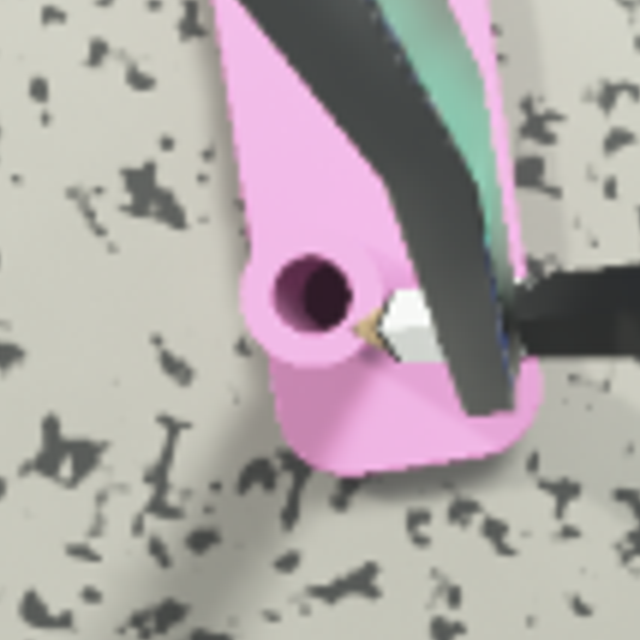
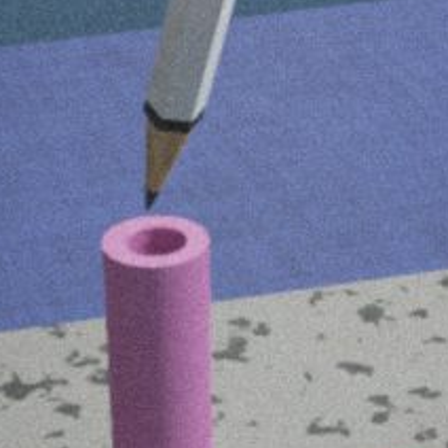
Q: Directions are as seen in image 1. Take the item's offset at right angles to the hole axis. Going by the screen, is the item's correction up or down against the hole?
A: The correction is up on the screen.
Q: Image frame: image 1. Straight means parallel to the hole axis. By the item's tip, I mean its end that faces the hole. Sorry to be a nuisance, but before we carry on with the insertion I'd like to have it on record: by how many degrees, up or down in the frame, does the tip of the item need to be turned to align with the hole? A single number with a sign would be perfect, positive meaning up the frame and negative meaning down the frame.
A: +2°
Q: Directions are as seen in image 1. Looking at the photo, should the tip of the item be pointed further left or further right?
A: It should be pointed further right.
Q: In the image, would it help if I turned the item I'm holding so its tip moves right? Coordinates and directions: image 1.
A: Yes
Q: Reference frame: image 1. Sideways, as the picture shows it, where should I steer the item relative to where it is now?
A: Further left
